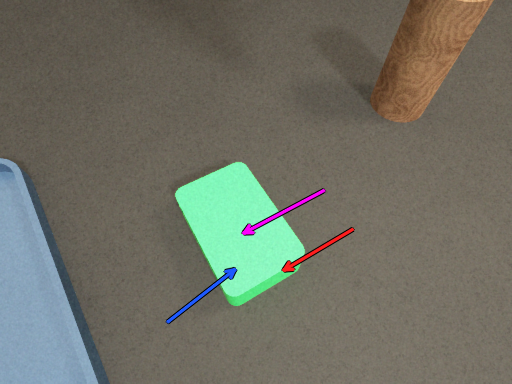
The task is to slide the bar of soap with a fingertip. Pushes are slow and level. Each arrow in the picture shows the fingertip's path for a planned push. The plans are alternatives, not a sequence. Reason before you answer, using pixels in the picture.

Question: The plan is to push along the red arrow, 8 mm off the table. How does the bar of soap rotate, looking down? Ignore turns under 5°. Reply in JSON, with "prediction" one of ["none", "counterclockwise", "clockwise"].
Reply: Center of mass: [237, 228]
Path: [352, 229] to [284, 269]
Looking along the push, its line passes 36 mm left of the center of mass.
Pushing on the left turns it clockwise.
Answer: {"prediction": "clockwise"}

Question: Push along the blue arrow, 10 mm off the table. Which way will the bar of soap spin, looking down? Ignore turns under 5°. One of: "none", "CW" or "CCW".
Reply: Center of mass: [237, 228]
Path: [167, 321] to [234, 269]
Looking along the push, its line passes 19 mm right of the center of mass.
Pushing on the right turns it counterclockwise.
Answer: CCW
